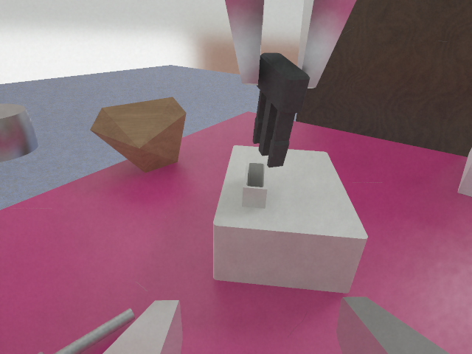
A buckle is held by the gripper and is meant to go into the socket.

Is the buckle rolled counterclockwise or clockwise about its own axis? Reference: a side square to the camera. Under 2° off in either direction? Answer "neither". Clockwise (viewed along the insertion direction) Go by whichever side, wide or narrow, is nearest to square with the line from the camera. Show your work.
Across its tip, its midline runs from (259, 153) to (273, 152)
Square to the camera, that would run from (259, 151) to (274, 154)
So it's rolled about 28° counterclockwise
=> Counterclockwise

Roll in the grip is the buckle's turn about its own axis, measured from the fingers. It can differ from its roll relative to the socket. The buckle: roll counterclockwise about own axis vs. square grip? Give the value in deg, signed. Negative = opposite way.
+22

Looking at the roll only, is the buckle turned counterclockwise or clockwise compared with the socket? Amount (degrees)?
Counterclockwise, 23°

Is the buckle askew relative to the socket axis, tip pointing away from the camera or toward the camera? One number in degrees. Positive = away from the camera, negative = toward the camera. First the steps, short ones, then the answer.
If it were straight, the buckle would be seen about 67° from end-on
It's seen about 57° from end-on
Its upper end leans 67 - 57 = 10° toward the camera, so its tip points away from the camera
=> +10

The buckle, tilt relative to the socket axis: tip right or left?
Left

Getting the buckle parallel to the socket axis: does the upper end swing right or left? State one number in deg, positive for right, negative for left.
-4
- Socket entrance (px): (256, 174)
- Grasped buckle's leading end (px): (267, 152)
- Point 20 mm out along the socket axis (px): (259, 138)

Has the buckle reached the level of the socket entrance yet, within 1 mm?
No
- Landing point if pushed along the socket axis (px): (264, 174)
